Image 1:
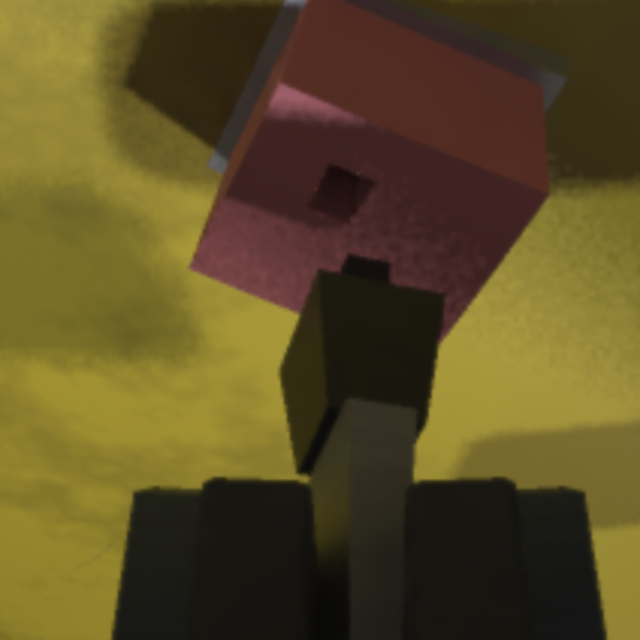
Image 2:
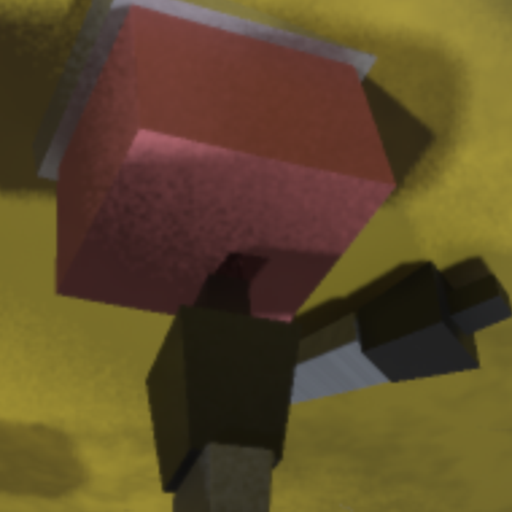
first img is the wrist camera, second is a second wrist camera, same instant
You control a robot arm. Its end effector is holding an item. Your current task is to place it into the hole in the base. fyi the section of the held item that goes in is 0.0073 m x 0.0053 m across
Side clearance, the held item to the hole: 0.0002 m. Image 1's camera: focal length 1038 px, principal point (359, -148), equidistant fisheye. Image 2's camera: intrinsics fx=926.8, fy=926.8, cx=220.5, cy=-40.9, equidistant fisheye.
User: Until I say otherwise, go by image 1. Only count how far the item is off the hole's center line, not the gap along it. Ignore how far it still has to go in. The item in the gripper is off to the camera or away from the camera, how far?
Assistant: Away from the camera, 5.8 mm.
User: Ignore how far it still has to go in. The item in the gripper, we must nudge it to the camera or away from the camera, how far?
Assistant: To the camera, 5.8 mm.
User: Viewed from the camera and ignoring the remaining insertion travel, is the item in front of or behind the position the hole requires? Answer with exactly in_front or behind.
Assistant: behind
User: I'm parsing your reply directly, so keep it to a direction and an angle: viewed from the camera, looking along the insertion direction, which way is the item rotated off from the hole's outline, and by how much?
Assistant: counterclockwise 7°
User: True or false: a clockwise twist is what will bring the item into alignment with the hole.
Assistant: True
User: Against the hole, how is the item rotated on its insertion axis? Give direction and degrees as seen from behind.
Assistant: Anticlockwise 7°
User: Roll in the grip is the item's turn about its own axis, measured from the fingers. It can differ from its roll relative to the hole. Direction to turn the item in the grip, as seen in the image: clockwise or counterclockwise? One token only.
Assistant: counterclockwise
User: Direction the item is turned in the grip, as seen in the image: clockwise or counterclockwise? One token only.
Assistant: clockwise
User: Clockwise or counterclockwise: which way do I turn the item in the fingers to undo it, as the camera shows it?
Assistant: counterclockwise
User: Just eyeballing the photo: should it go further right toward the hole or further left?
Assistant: It should go further left.
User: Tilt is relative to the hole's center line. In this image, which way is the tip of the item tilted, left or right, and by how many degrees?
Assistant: Left, 6 degrees
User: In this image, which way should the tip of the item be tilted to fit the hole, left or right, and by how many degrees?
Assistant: Right, 6 degrees
